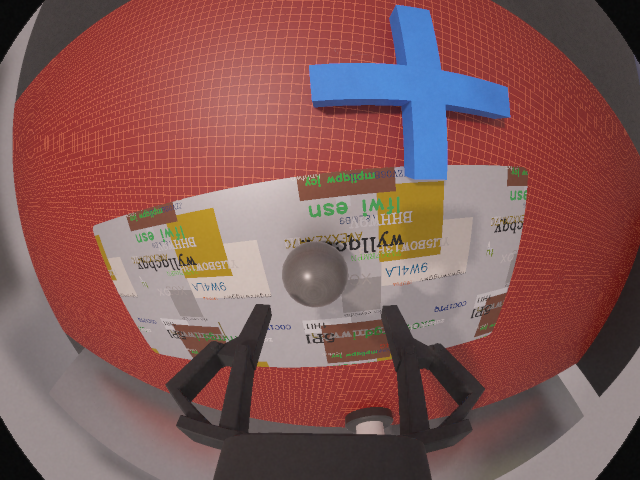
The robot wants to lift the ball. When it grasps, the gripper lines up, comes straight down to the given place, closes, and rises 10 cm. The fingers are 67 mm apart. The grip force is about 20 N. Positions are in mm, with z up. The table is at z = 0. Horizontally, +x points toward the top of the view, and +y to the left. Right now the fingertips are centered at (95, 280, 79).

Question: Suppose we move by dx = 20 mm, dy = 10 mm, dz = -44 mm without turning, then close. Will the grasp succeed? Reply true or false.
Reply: false

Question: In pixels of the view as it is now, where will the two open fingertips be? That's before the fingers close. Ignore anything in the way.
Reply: (268, 250) and (359, 251)

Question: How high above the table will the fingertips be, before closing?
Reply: 35 mm

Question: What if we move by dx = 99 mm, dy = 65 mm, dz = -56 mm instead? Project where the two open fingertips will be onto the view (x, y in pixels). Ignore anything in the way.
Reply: (199, 148) and (282, 139)

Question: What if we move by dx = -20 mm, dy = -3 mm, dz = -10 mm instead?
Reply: (281, 323) and (378, 324)

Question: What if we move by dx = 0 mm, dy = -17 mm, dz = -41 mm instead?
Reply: (304, 277) and (392, 276)

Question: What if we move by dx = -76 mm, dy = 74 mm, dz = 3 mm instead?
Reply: (201, 368) and (274, 380)
